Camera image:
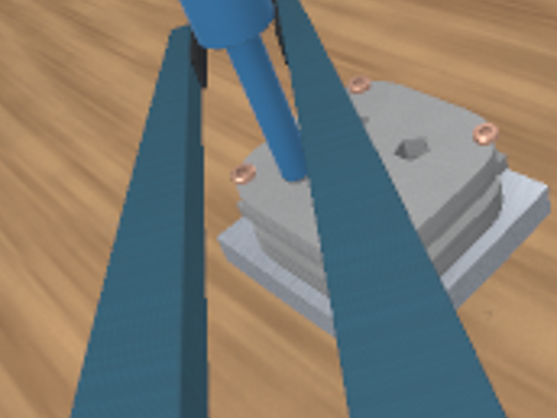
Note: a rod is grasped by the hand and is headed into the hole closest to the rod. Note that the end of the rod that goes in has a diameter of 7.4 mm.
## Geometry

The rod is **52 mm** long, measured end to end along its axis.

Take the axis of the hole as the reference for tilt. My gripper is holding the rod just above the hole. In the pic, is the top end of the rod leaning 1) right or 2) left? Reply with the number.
2

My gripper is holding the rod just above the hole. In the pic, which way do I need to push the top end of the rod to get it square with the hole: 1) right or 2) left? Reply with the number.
1
